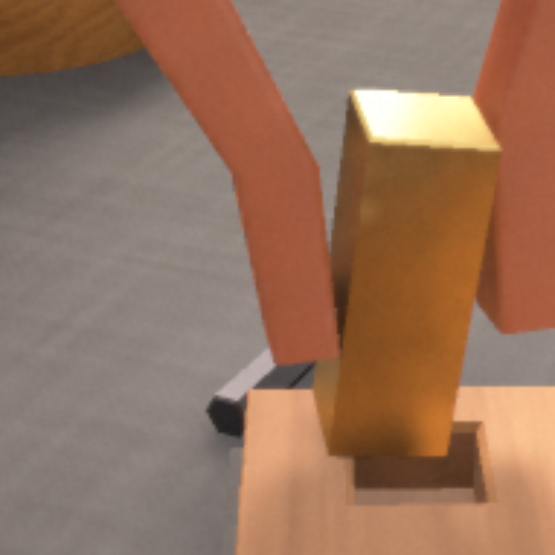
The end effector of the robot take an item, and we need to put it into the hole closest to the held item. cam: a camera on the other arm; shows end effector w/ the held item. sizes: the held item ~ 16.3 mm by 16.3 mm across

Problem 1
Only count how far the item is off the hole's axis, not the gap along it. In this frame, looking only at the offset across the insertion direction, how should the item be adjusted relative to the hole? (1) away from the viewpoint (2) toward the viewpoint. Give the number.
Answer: 2

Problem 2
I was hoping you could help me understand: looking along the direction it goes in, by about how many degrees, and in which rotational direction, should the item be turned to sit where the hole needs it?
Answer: 8° clockwise

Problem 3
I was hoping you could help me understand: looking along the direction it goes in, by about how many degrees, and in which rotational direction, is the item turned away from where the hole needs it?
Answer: 8° counterclockwise

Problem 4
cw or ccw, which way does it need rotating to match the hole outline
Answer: cw

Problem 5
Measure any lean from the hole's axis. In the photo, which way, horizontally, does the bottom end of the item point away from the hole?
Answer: Left

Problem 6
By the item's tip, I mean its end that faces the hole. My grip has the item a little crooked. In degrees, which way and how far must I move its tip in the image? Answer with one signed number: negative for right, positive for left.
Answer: -7°

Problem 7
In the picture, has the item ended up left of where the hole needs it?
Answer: Yes
